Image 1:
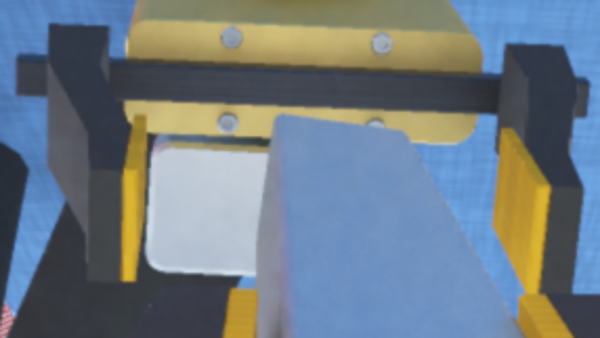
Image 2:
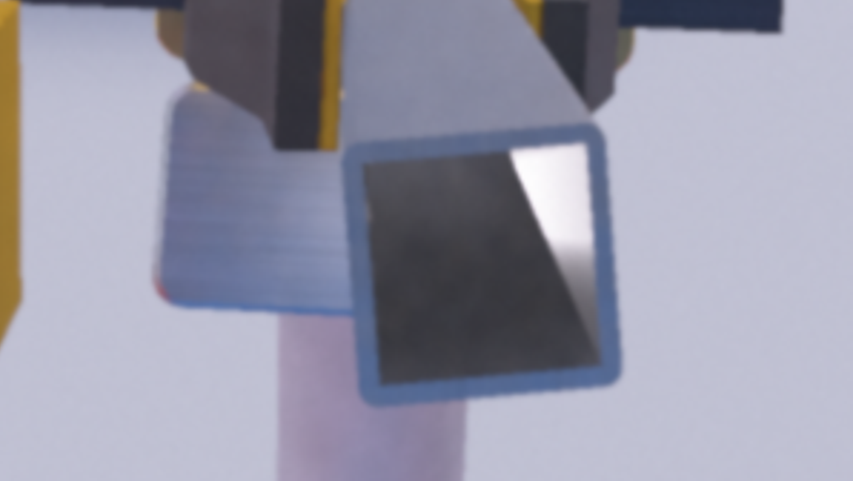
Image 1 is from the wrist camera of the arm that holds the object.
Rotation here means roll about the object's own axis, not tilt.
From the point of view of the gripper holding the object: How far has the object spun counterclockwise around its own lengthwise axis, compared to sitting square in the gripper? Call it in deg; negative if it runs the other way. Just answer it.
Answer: -7.0
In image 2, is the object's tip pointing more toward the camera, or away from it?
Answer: Toward
